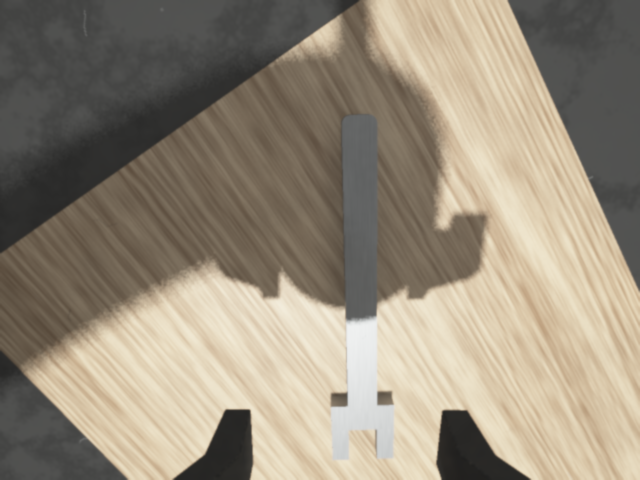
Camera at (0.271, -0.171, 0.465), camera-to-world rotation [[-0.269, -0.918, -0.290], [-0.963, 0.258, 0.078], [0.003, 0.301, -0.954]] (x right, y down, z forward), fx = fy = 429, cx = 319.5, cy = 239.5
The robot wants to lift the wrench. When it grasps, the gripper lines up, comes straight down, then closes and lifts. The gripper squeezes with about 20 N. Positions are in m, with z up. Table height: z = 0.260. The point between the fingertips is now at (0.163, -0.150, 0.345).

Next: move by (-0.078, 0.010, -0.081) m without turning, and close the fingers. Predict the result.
It's held firmly, and lifts cleanly.

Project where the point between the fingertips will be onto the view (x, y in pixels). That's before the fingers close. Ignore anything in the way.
(354, 442)

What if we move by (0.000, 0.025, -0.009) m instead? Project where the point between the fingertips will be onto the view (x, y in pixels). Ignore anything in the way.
(278, 434)

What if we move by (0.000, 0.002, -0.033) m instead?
(336, 379)
